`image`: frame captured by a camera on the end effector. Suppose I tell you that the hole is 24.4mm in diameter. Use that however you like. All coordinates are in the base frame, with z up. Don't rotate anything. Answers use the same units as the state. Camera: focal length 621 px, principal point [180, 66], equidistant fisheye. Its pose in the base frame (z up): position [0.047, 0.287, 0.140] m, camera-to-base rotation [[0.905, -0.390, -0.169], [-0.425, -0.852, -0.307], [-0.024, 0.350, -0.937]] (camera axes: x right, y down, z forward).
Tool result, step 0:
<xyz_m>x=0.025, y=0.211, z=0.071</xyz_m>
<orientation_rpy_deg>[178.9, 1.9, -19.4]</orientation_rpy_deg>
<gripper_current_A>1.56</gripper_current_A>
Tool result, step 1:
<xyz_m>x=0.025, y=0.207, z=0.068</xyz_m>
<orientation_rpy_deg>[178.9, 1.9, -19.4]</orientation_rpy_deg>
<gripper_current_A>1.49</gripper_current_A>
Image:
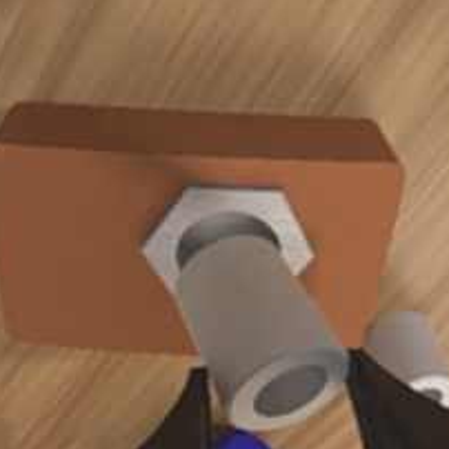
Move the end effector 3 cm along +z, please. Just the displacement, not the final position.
x=0.000, y=0.000, z=0.030
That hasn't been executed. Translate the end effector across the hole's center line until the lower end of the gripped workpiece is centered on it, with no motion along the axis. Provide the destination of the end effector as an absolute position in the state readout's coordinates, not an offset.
x=0.022, y=0.198, z=0.068
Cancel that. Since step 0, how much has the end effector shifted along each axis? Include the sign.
x=0.000, y=-0.004, z=-0.003
